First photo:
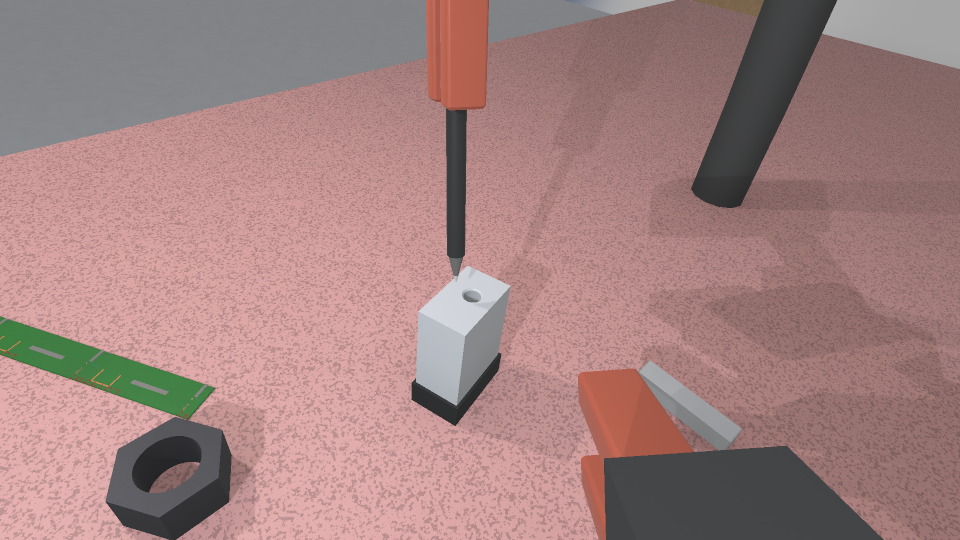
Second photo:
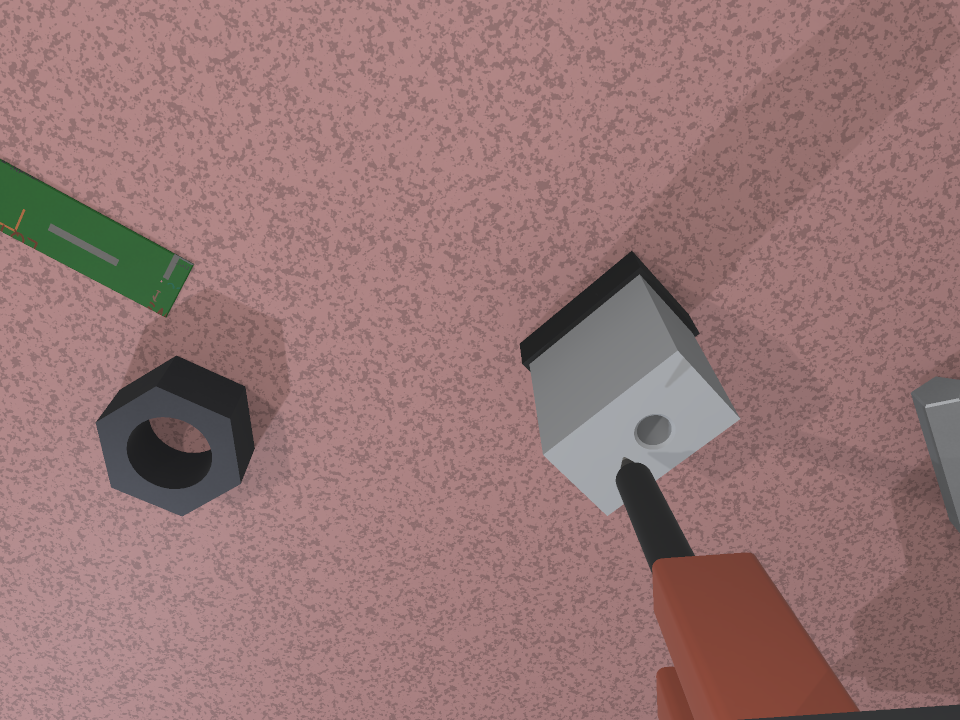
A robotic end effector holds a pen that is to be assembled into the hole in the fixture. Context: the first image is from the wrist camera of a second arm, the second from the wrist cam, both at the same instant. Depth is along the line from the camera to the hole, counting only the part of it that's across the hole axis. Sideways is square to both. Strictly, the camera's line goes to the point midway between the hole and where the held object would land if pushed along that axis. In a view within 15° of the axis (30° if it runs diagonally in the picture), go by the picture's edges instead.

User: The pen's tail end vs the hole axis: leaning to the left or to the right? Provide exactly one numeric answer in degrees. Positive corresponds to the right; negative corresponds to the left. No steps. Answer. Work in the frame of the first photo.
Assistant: -4.9
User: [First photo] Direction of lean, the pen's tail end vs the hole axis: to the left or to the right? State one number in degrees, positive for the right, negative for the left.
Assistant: -4.9
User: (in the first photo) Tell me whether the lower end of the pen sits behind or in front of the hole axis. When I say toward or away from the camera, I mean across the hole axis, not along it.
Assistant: In front
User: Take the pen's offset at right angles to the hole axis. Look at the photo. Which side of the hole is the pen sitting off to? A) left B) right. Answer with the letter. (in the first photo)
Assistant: A
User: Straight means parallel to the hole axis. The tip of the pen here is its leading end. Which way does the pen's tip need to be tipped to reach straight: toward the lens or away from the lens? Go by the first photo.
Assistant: Away from the lens, by 11.7°.
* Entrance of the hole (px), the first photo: [472, 295]
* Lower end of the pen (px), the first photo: [455, 281]
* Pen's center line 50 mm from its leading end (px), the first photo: [456, 171]
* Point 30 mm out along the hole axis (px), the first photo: [479, 243]
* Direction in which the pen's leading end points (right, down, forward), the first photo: [-0.02, 0.89, 0.46]
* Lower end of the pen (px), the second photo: [624, 458]
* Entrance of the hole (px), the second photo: [654, 431]
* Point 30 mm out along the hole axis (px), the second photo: [682, 505]
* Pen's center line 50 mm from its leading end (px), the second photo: [669, 556]
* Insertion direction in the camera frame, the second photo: [-0.02, -0.44, 0.90]
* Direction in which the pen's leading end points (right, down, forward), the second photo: [0.00, -0.23, 0.97]
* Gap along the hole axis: 1.04 cm
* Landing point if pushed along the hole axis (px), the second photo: [617, 435]
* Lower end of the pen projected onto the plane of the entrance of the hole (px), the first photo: [454, 298]
